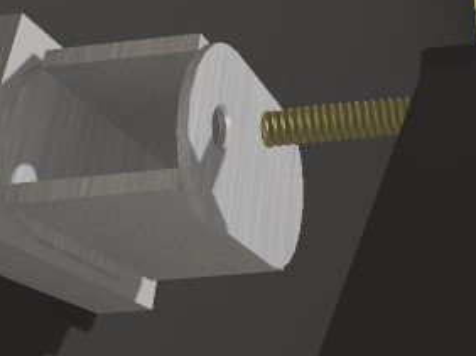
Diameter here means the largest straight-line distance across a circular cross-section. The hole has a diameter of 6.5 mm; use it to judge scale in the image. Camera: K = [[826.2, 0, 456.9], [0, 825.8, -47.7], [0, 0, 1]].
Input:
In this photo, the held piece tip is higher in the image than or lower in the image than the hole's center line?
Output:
lower

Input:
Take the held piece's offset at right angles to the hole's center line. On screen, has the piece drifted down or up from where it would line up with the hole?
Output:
Down

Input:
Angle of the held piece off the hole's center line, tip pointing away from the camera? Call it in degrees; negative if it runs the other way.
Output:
-2

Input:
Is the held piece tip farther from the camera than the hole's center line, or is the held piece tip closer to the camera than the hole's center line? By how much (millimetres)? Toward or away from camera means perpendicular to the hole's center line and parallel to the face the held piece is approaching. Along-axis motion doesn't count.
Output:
1 mm farther

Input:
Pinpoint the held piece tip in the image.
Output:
(266, 129)

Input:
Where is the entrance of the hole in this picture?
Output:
(221, 127)

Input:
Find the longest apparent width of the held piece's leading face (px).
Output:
37

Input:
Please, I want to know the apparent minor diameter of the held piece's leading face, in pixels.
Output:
11

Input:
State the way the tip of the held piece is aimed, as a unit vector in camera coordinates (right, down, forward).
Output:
[-0.99, 0.11, 0.06]

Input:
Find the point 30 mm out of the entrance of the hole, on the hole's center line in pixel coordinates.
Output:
(407, 109)

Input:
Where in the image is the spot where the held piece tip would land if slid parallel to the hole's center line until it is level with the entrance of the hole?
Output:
(223, 133)

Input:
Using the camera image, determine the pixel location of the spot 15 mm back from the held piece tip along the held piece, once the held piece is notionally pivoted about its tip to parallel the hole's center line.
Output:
(358, 120)
